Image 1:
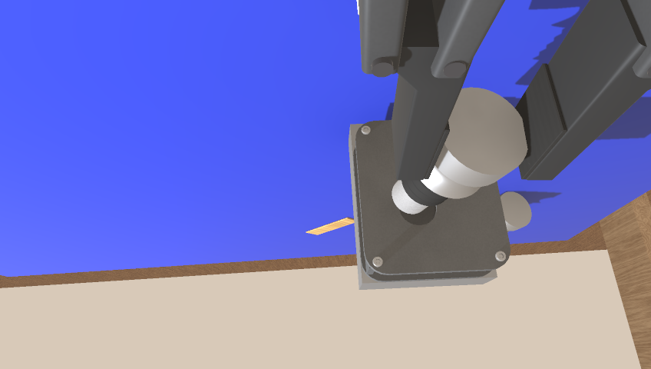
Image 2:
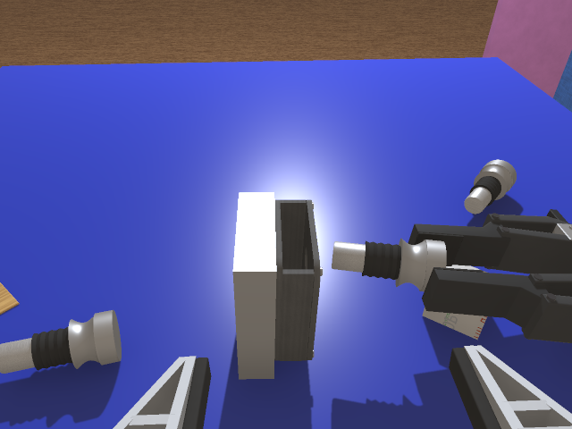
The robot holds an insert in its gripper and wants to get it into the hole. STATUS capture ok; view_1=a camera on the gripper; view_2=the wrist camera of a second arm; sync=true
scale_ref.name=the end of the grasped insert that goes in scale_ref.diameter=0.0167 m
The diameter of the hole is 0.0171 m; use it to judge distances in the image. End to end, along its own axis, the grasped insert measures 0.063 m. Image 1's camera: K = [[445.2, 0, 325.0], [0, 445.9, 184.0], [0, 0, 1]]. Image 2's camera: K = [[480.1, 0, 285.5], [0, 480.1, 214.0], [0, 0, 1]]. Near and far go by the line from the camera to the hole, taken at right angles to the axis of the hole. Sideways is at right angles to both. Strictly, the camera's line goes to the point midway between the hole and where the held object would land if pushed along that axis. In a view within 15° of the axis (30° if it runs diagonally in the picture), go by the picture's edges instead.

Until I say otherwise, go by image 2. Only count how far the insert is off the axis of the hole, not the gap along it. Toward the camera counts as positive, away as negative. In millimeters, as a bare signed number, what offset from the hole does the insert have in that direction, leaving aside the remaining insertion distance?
-5
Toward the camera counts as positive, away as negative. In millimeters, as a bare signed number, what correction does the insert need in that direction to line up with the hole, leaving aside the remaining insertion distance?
5
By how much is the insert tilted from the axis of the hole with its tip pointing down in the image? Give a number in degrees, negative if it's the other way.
-7
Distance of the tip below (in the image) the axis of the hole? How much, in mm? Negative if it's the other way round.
-4
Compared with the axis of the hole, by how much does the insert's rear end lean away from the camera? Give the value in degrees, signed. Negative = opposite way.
-9
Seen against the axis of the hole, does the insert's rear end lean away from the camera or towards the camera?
towards
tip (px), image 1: (409, 196)
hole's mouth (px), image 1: (417, 207)
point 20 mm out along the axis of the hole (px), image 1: (427, 191)
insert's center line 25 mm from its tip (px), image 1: (433, 175)
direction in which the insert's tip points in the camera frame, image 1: [-0.20, 0.35, 0.91]
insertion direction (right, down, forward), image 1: [0.00, 0.37, 0.93]
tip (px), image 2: (332, 255)
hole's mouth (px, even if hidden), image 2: (311, 261)
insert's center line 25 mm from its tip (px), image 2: (374, 259)
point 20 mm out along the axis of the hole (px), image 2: (345, 261)
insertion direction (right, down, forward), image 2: [-1.00, 0.00, -0.04]
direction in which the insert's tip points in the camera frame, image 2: [-0.99, -0.10, 0.12]
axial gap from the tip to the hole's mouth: 13 mm
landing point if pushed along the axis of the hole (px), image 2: (310, 255)
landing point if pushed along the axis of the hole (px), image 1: (404, 206)
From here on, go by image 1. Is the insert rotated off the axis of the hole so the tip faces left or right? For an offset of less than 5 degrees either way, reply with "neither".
left
